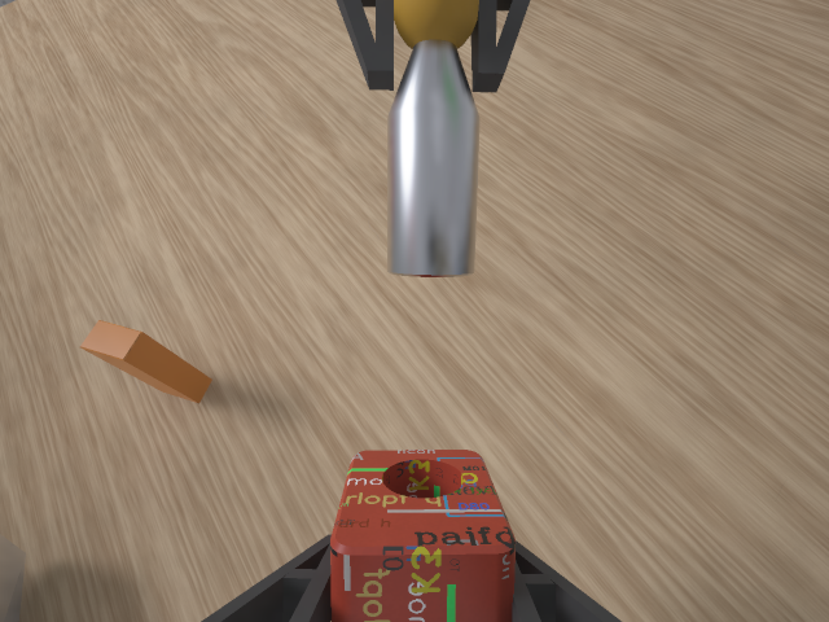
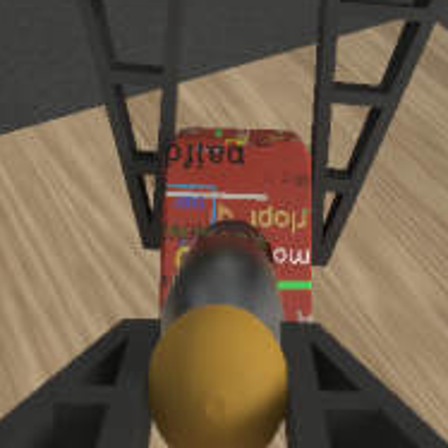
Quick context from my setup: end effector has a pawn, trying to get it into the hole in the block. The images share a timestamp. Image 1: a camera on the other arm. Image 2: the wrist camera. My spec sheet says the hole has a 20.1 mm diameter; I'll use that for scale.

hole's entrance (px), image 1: (422, 477)
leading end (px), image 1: (430, 273)
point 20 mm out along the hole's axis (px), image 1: (423, 398)
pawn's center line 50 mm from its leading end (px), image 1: (435, 22)
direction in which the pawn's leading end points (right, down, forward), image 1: [-0.01, 0.98, 0.18]
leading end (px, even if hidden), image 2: (225, 290)
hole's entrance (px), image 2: (232, 263)
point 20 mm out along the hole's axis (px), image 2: (231, 287)
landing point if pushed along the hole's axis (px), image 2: (228, 229)
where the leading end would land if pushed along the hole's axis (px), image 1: (428, 492)

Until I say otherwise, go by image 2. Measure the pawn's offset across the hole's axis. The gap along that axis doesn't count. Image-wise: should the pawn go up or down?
Down

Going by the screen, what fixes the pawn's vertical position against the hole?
Bring it lower

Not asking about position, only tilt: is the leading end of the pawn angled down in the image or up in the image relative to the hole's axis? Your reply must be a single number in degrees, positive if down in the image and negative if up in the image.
4

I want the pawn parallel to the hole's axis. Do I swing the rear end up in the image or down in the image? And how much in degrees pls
down, 4°

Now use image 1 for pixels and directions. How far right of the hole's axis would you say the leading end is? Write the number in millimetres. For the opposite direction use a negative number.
1.4

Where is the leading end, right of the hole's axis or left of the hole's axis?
right
